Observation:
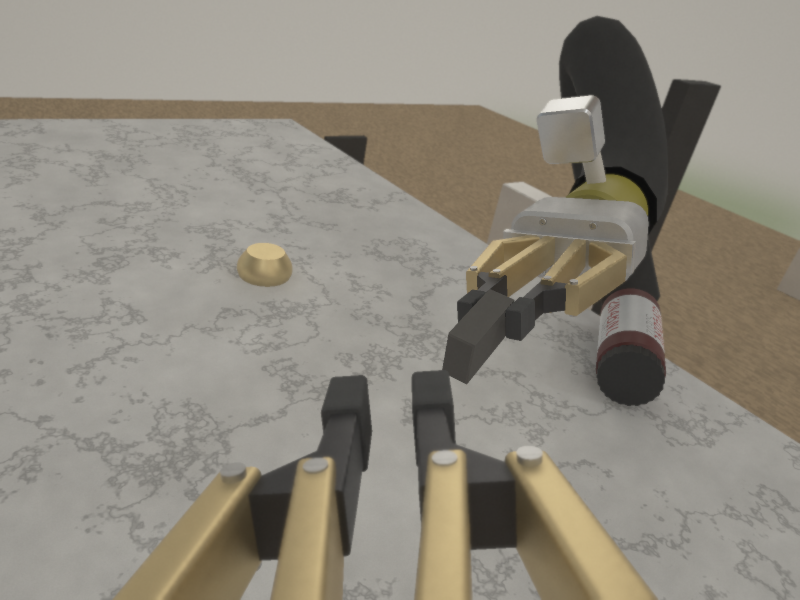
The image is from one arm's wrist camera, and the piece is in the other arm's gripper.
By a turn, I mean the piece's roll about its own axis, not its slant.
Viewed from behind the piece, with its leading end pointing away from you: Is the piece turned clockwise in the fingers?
no
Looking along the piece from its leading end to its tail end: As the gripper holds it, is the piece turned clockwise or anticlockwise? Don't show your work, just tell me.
clockwise
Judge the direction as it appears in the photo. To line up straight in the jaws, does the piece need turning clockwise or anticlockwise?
anticlockwise
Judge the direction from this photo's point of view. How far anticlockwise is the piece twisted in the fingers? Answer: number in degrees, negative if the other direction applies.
-16
